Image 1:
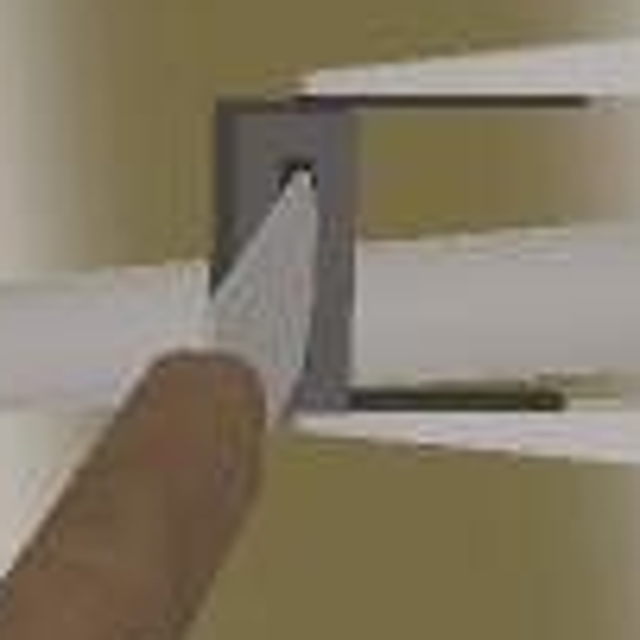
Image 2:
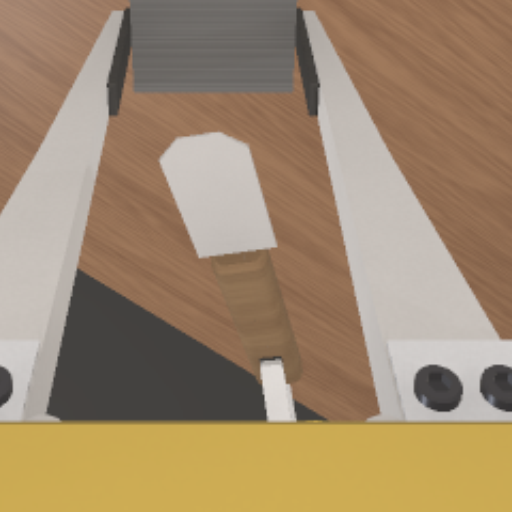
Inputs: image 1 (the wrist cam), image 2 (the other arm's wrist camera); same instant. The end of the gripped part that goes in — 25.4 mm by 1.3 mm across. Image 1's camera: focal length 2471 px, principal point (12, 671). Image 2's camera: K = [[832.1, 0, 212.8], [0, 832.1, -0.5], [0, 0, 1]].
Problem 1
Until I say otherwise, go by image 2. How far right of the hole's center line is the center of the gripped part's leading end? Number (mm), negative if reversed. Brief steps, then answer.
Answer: Leading end at (197, 135), hole at (213, 76)
Gap along the axis ≈ 18.7 mm
Pushed straight in, it lands at (196, 76)
Its miss has a component of 16.4 px left
Scale that way ≈ 3.81 px/mm
Offset = 16.4 / 3.81 = 4.3 mm
=> -4.3

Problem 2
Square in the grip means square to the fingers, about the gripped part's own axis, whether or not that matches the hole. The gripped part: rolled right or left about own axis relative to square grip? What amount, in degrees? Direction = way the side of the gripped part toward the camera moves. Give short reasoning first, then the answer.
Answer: Across its leading end, its midline runs from (176, 138) to (218, 132)
Square in the fingers, that would run from (176, 139) to (218, 131)
So it's rolled about 2° left
=> Left, 2 degrees

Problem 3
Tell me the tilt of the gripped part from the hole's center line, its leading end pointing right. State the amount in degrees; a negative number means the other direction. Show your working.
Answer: Leading end at (197, 135)
50 mm back along its center line: (231, 233)
If it were straight, that would be at (198, 276)
The difference has a component of 33.6 px right
At about 3.28 px/mm, that's 33.6 / 3.28 = 10.2 mm
Its back end leans asin(10.2 / 50) = 12° that way, so its leading end points left
=> -12

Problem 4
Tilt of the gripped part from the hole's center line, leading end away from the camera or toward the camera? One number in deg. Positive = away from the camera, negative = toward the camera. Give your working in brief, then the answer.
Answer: Leading end at (197, 135)
50 mm back along its center line: (231, 233)
If it were straight, that would be at (198, 276)
The difference has a component of 33.5 px away from the camera
At about 2.31 px/mm, that's 33.5 / 2.31 = 14.5 mm
Its back end leans asin(14.5 / 50) = 17° that way, so its leading end points toward the camera
=> -17
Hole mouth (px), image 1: (294, 268)
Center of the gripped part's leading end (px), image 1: (312, 251)
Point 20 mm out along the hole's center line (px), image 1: (312, 287)
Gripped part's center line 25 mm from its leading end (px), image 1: (273, 317)
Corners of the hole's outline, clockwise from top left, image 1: (281, 160), (314, 160), (307, 373), (275, 373)
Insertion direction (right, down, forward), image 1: [0.00, -0.28, 0.96]
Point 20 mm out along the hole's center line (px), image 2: (213, 139)
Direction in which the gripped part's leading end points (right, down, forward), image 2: [-0.20, -0.72, -0.66]
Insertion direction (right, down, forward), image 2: [0.00, -0.90, -0.43]
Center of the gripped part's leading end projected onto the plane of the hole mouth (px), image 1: (295, 235)
